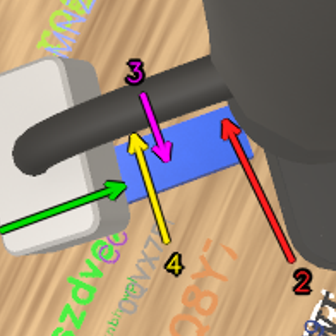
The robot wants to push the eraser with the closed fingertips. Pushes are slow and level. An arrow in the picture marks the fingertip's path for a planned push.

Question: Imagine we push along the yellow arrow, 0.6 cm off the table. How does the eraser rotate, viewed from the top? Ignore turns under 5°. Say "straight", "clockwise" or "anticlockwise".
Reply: clockwise
